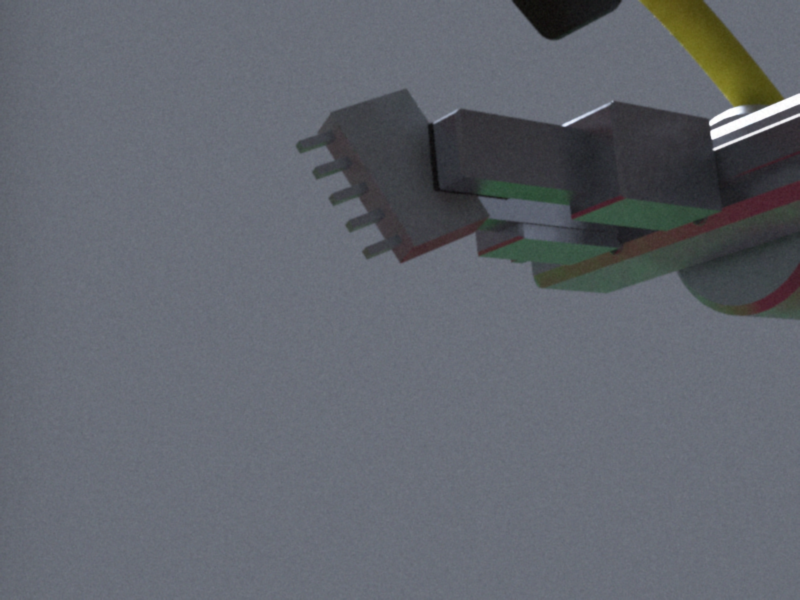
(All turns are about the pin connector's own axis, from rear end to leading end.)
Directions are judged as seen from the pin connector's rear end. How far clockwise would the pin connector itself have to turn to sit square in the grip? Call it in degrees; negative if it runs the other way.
-15.8
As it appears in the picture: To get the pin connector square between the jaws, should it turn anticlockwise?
no
